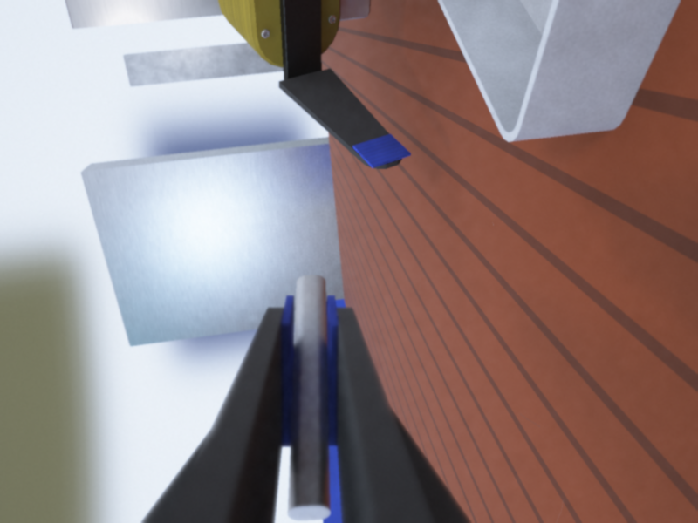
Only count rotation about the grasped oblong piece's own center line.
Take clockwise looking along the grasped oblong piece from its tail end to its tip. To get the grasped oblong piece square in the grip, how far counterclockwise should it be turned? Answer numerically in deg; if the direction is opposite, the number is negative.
-5
